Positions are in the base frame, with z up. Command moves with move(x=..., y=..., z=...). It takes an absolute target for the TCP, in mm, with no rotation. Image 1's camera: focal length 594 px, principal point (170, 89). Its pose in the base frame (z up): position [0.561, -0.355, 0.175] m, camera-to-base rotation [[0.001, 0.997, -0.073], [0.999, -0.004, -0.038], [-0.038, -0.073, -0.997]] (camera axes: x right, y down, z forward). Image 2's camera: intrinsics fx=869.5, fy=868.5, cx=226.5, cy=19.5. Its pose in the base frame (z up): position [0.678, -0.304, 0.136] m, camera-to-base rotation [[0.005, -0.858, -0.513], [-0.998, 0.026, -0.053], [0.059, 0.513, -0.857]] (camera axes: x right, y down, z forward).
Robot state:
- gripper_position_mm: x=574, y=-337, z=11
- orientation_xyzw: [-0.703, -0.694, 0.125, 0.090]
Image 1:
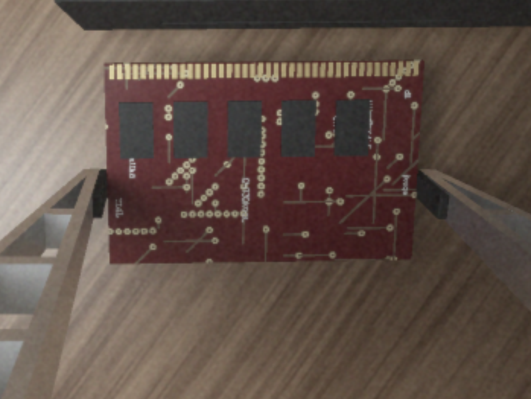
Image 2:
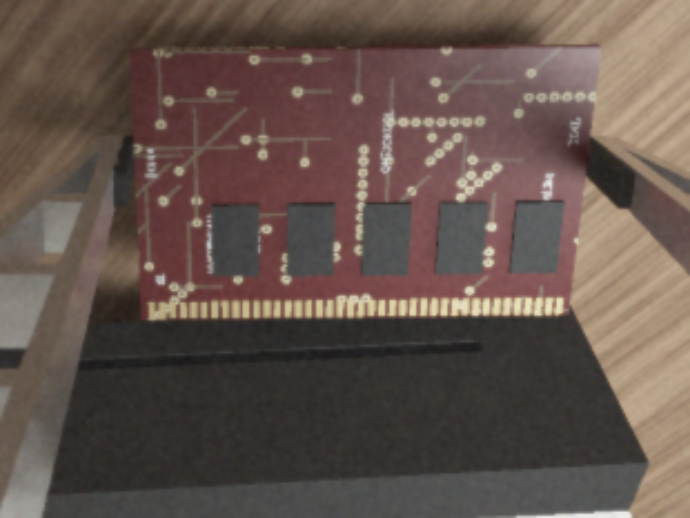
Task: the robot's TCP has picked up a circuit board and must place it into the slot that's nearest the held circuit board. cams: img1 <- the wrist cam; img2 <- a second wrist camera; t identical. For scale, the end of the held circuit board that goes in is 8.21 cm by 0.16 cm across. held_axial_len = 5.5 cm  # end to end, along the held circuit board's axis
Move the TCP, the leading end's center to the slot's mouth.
move(x=564, y=-322, z=11)
